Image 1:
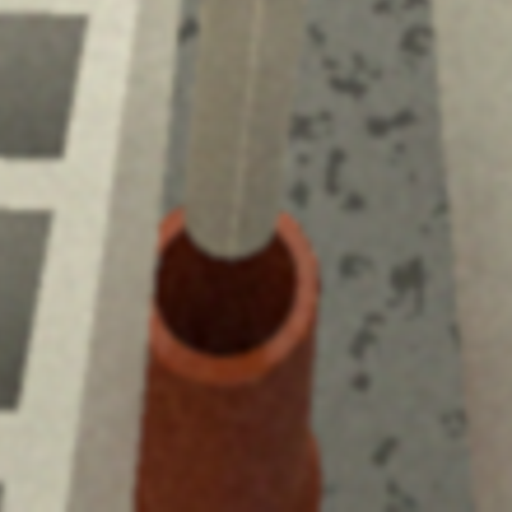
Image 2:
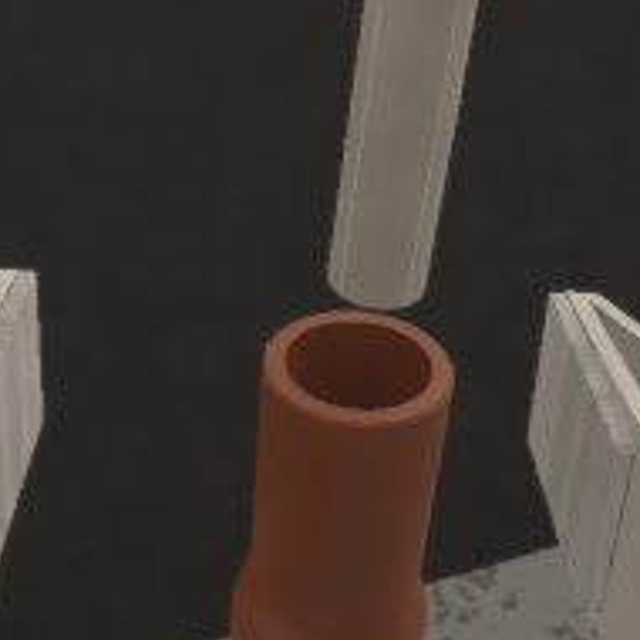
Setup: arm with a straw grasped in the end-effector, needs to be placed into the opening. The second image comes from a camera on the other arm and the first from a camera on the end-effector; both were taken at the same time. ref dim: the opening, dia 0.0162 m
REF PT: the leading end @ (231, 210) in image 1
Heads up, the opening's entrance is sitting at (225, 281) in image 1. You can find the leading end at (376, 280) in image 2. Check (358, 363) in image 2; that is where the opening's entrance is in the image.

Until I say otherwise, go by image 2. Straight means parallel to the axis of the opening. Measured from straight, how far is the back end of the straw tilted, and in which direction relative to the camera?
2°, toward the camera
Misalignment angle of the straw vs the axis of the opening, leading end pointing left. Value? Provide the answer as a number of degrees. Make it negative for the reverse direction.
2
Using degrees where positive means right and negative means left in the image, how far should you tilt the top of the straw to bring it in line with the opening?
-2°
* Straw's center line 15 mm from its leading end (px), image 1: (241, 114)
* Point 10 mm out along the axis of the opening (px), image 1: (227, 222)
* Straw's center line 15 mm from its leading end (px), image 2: (396, 154)
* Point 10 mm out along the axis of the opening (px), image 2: (367, 286)
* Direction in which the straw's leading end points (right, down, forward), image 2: [-0.10, 0.79, 0.60]
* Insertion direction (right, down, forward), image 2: [-0.07, 0.82, 0.57]
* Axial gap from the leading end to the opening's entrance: 10.8 mm
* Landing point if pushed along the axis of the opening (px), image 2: (366, 363)
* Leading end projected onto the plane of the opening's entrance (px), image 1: (229, 274)
